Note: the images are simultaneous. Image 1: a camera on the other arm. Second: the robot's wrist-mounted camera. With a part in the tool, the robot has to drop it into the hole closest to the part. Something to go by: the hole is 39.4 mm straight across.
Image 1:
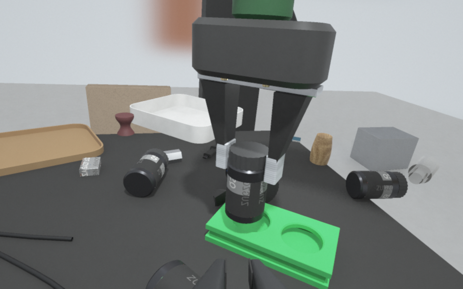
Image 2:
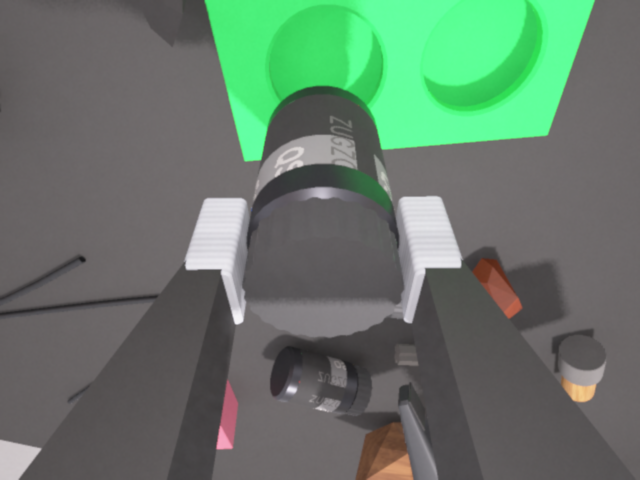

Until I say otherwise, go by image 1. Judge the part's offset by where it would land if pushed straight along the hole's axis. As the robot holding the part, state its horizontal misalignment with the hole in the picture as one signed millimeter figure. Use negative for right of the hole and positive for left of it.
+8 mm

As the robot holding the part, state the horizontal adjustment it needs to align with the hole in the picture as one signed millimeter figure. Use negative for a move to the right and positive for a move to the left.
-8 mm

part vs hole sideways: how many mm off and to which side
8 mm, left

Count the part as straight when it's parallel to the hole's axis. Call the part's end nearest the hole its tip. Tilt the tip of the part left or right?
Left

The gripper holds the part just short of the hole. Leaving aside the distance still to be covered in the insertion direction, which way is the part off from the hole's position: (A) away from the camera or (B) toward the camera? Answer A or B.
B

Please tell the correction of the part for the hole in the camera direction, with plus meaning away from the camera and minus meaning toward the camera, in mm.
+13 mm

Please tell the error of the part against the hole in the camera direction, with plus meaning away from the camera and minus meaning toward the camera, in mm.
-13 mm
